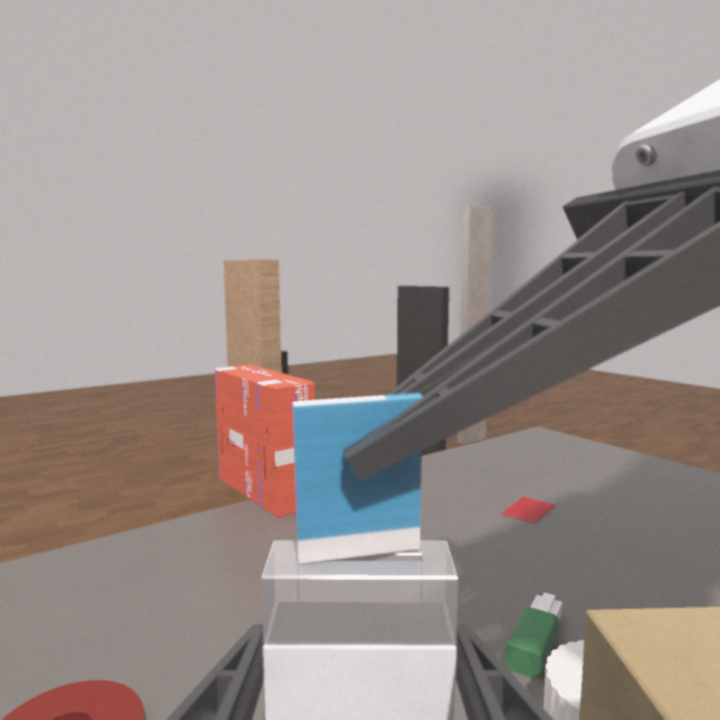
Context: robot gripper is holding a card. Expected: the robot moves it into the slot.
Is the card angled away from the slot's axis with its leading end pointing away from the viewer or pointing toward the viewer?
away
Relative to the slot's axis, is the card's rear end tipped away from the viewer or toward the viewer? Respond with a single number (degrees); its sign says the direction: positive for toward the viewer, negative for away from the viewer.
5
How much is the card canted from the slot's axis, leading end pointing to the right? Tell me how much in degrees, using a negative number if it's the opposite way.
0
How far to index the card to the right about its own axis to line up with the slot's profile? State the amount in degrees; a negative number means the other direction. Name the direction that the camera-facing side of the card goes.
-12
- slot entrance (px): (359, 557)
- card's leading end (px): (359, 553)
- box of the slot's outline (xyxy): [296, 553, 422, 560]
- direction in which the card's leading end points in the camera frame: [0.01, 0.97, 0.25]
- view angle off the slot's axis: 61°
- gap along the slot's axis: 1 mm
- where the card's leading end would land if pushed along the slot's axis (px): (359, 556)
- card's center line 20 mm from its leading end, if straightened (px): (359, 456)
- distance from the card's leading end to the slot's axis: 0 mm
